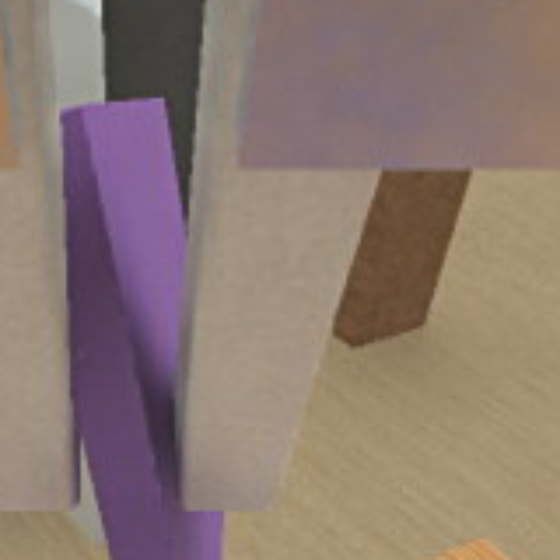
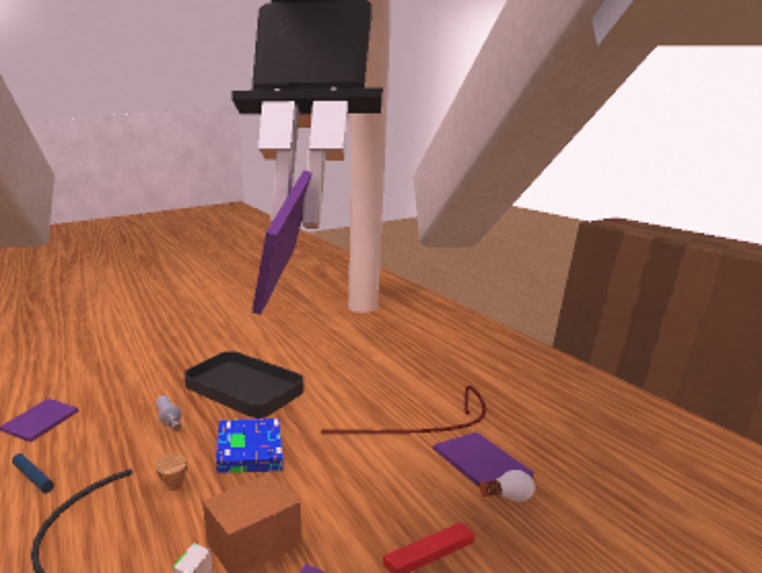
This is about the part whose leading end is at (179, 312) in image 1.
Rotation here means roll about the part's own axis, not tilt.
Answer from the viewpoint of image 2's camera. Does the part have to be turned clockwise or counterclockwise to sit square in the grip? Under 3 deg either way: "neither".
counterclockwise
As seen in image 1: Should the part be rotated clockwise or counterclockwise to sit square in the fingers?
clockwise
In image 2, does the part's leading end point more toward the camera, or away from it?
toward
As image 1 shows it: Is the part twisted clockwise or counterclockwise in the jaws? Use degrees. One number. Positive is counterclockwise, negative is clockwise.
12
